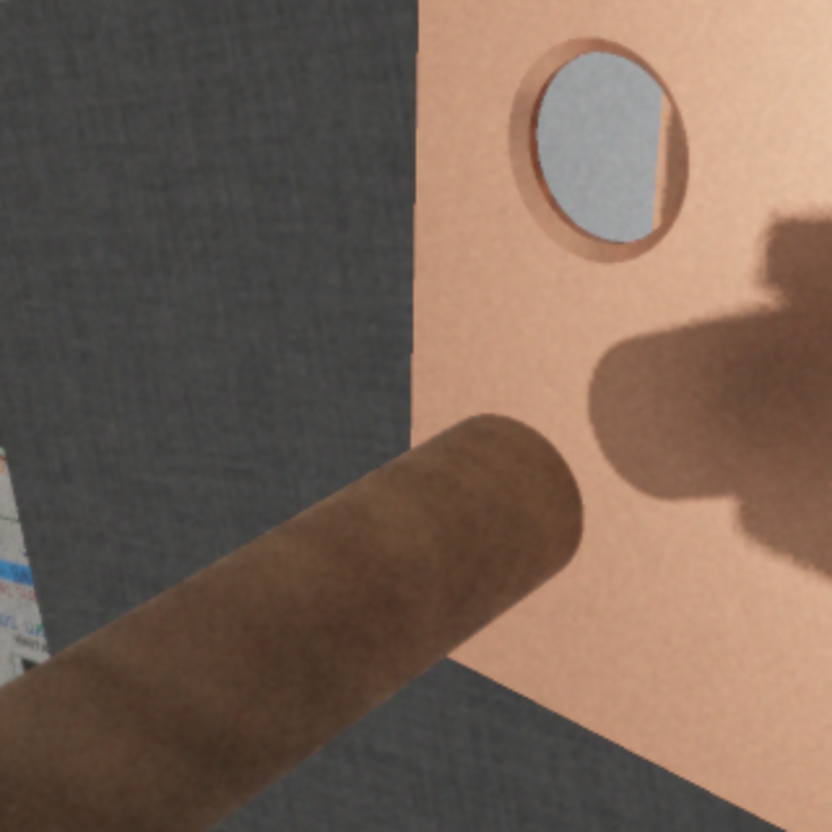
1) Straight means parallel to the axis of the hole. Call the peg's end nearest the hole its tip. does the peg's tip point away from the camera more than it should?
yes
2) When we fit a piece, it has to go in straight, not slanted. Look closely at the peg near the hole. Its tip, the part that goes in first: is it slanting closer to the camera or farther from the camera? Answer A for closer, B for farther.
B
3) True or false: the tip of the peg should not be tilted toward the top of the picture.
True
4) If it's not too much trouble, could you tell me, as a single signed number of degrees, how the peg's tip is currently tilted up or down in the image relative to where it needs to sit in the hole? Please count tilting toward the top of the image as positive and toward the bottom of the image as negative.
+4°
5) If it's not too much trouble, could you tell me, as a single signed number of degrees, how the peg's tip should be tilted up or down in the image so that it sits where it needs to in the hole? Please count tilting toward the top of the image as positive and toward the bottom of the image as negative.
-4°
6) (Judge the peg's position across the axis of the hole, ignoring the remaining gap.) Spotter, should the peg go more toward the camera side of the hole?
Yes
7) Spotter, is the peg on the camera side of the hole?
No
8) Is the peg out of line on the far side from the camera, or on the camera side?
On the far side from the camera, 6.0 mm.
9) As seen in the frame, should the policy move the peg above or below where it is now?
Above
